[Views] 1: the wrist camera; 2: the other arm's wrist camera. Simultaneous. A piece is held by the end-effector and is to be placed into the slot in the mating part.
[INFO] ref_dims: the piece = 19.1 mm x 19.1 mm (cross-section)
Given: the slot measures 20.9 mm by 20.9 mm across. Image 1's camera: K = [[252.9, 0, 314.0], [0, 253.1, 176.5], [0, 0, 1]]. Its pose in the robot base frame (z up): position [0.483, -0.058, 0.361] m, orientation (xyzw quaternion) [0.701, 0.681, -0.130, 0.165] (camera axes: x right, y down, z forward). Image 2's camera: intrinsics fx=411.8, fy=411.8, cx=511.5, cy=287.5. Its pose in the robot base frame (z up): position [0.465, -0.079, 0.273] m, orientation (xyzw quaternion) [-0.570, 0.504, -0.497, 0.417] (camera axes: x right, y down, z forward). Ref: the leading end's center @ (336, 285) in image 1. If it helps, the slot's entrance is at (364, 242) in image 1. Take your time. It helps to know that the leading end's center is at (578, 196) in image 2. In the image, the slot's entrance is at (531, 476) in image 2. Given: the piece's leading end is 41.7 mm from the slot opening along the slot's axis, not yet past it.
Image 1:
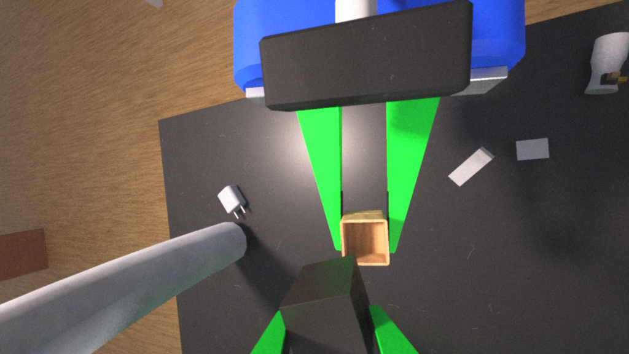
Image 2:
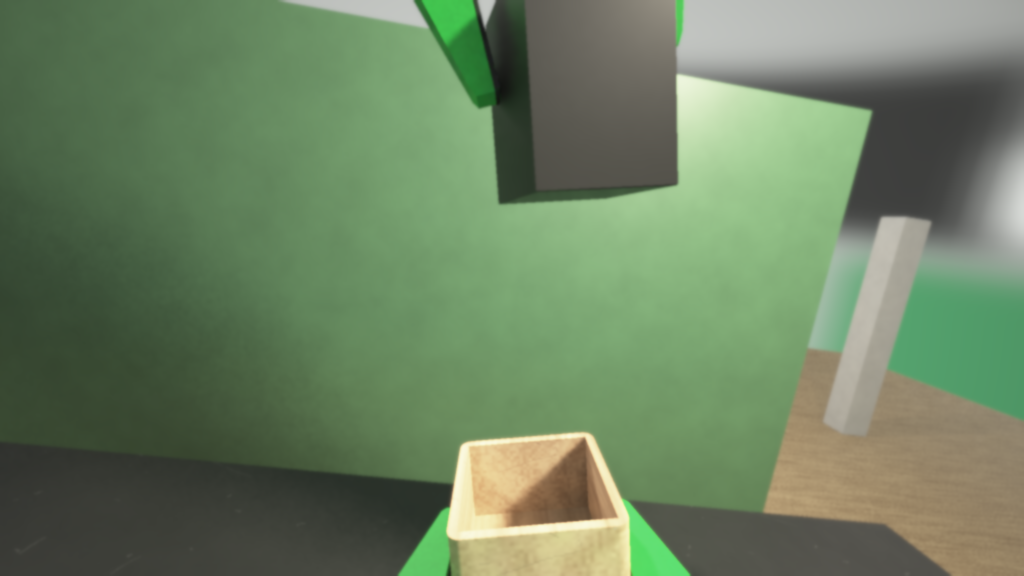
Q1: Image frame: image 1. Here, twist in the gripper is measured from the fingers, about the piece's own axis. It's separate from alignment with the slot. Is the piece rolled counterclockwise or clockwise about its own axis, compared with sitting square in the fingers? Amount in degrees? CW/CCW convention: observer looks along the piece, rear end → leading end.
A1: 14° counterclockwise
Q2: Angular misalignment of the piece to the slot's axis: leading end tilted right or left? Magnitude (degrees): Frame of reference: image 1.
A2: 0°
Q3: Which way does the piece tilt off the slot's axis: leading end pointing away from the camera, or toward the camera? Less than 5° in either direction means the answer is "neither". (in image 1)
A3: neither
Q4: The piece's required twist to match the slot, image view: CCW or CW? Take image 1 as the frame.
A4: CW
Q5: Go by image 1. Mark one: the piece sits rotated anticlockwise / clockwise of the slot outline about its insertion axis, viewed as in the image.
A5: anticlockwise
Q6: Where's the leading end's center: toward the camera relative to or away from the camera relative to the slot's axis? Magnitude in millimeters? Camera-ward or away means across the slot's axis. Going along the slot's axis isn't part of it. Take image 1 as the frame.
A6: 3.8 mm away
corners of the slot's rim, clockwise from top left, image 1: (342, 222), (384, 221), (386, 263), (345, 262)
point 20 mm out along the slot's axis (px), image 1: (364, 257)
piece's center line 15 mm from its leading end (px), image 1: (330, 310)
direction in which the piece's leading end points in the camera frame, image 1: [0.20, -0.07, 0.98]
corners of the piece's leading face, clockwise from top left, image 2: (498, 204), (536, 192), (678, 185), (606, 198)
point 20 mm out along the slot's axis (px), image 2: (523, 350)
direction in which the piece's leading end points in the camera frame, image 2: [0.07, 0.99, 0.14]
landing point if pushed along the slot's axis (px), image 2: (590, 463)
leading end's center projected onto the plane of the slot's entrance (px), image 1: (346, 246)
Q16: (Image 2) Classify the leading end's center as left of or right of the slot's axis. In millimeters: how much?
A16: 9.2 mm right
